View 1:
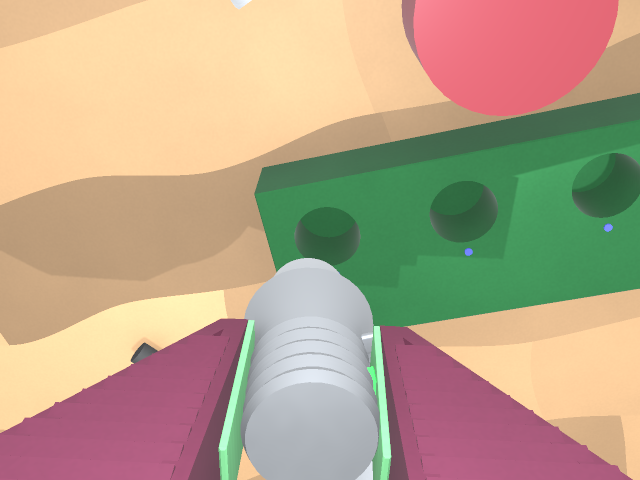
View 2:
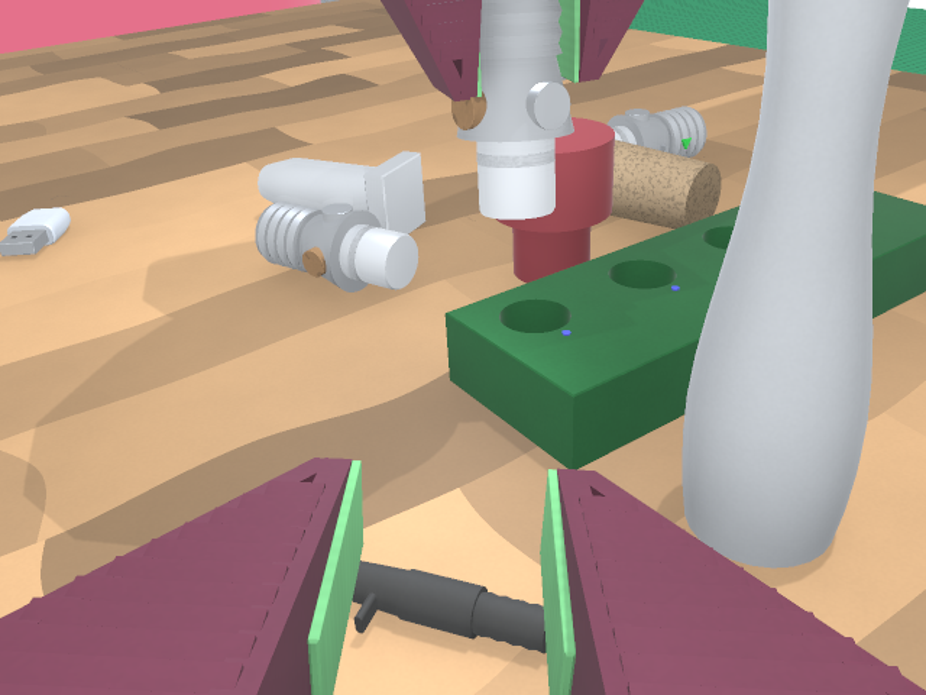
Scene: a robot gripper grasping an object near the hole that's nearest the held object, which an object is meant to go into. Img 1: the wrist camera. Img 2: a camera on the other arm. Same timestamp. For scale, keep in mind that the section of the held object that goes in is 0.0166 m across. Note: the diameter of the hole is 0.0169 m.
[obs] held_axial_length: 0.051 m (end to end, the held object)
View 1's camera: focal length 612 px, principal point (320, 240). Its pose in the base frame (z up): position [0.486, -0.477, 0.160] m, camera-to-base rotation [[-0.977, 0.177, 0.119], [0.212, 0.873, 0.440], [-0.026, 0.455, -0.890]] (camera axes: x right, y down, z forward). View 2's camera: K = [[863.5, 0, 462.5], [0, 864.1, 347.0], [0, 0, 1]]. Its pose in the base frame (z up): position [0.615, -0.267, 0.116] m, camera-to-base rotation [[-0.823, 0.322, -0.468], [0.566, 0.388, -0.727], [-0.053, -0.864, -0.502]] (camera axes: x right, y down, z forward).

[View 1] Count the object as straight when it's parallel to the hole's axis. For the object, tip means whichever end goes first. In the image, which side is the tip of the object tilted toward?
Left
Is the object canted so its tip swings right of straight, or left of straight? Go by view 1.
Left
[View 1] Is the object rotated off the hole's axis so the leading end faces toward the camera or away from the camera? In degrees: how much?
Away, 8 degrees
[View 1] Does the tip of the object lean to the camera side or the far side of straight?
It leans to the far side, by 8°.
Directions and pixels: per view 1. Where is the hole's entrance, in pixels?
(327, 237)
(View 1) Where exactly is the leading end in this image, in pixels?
(307, 292)
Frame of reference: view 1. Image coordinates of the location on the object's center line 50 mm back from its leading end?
(311, 437)
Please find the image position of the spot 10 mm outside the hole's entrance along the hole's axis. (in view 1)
(326, 255)
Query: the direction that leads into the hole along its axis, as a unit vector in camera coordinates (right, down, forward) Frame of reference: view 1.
[0.03, -0.45, 0.89]
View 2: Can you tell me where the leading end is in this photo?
(517, 211)
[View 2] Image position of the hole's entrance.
(535, 315)
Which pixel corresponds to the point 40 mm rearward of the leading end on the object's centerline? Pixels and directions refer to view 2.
(511, 15)
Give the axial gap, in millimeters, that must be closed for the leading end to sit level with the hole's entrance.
26.9 mm
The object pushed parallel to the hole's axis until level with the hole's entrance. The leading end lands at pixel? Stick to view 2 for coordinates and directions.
(519, 319)
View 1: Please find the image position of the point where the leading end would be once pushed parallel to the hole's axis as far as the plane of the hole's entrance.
(312, 236)
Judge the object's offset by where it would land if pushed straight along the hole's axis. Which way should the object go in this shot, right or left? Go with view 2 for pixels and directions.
It should go right.
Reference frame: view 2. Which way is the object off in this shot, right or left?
It's off to the left.
